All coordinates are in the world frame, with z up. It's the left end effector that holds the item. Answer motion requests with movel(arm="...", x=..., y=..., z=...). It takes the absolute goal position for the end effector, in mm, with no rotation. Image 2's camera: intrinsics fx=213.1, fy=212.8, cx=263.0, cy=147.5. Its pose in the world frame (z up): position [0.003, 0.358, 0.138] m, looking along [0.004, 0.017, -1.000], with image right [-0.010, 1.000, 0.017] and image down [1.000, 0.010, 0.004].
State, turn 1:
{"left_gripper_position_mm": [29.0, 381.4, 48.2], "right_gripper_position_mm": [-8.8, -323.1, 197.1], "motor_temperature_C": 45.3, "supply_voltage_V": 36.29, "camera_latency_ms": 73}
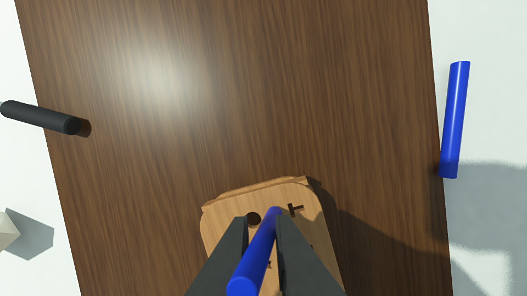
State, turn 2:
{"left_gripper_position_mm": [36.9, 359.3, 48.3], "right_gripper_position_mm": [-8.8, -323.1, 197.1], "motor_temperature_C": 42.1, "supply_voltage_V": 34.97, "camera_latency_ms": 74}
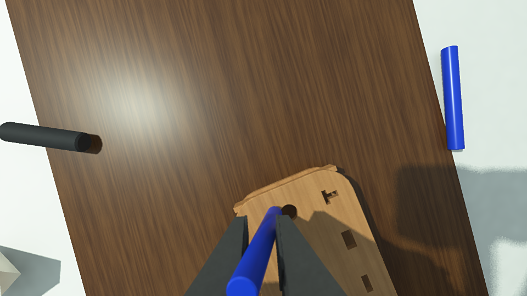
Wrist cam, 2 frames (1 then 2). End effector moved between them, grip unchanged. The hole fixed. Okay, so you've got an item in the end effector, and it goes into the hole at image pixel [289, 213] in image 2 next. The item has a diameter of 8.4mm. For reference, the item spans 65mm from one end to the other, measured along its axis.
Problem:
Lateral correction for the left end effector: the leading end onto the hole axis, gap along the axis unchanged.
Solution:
movel(arm="left", x=37.3, y=367.6, z=48.3)
